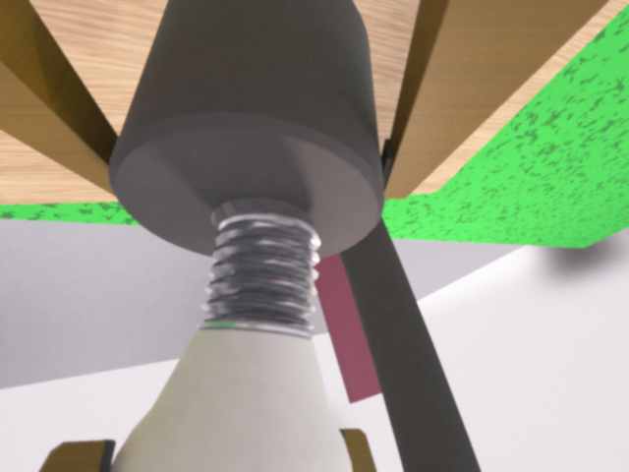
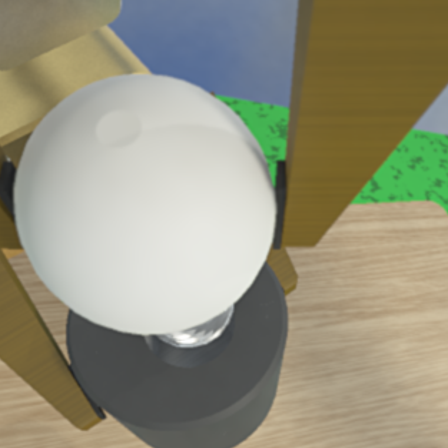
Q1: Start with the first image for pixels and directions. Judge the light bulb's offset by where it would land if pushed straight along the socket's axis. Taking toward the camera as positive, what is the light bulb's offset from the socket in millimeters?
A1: 3.5 mm
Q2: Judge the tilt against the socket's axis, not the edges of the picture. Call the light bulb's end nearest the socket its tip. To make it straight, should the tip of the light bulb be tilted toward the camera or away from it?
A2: The tip should be tilted 4.6° away from the camera.
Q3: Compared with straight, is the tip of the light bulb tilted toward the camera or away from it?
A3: The tip is tilted 4.6° toward the camera.
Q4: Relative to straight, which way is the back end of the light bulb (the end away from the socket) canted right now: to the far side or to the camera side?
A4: Far side
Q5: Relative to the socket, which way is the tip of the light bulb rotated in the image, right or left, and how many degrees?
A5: Right, 2.9 degrees
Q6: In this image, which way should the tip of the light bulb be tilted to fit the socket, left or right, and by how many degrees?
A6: Left, 2.9 degrees
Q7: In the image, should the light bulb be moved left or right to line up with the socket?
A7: Left
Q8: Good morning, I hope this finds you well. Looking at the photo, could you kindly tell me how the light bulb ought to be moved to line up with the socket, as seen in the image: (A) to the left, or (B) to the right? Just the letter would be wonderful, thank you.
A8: A
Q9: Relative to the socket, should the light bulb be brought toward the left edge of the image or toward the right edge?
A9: It should be brought toward the left edge.
